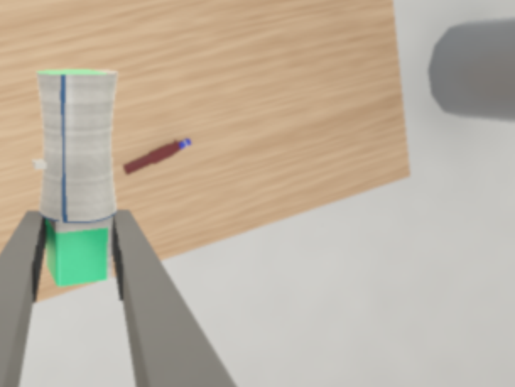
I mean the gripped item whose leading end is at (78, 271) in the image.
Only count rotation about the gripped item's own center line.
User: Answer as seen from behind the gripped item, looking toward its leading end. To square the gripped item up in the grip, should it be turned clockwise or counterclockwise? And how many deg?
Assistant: Clockwise, 15°

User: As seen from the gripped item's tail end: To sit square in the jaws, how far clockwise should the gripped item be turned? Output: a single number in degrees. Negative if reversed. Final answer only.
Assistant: 15

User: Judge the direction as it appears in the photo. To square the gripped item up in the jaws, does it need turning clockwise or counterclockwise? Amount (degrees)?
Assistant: Clockwise, 15°
